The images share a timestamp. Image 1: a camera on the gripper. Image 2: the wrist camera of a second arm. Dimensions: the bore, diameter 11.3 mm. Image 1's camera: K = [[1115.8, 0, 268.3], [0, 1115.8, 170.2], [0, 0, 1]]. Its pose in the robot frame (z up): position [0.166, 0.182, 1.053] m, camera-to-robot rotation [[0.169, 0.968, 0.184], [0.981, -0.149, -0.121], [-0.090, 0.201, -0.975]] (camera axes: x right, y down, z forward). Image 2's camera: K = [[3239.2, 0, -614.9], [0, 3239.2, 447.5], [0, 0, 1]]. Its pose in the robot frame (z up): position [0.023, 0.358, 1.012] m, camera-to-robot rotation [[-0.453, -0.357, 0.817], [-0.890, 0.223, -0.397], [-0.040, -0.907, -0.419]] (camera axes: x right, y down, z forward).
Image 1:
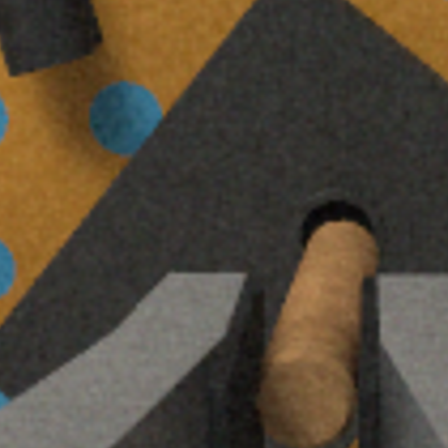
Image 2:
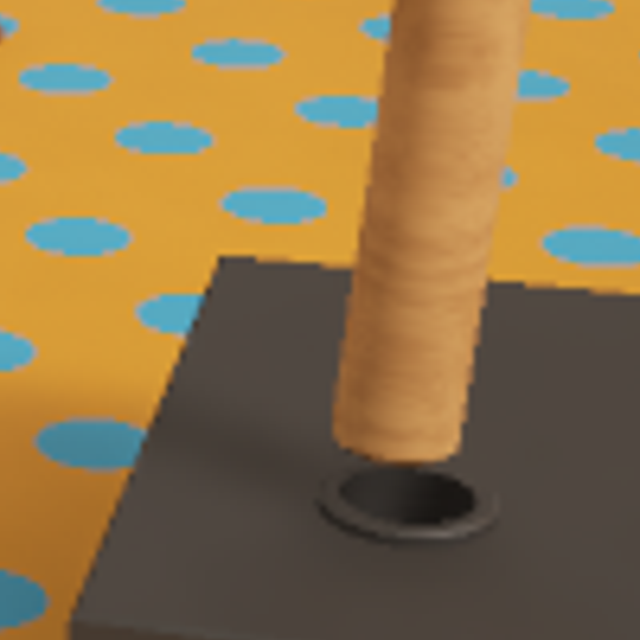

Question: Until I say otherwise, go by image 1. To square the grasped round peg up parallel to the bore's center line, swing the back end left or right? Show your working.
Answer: Tip at (342, 254)
50 mm back along its center line: (311, 371)
If it were straight, that would be at (330, 384)
The difference has a component of 20.2 px left
At about 9.52 px/mm, that's 20.2 / 9.52 = 2.1 mm
Its back end leans asin(2.1 / 50) = 2° that way, so its tip points right
=> right

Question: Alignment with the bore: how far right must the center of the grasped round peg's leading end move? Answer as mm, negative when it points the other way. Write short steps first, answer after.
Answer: Tip at (342, 254), bore at (337, 236)
Gap along the axis ≈ 4.4 mm
Pushed straight in, it lands at (343, 246)
Its miss has a component of 6.9 px right
Scale that way ≈ 6.56 px/mm
Offset = 6.9 / 6.56 = 1.1 mm
=> -1.1
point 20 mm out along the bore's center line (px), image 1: (332, 274)
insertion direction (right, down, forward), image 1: [0.09, -0.20, 0.98]
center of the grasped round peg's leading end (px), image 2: (393, 444)
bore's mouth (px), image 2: (408, 495)
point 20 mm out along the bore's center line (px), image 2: (430, 278)
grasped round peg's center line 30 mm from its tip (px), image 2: (444, 111)
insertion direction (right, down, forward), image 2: [0.04, 0.91, 0.42]
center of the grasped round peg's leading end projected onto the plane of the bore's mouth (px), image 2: (388, 490)
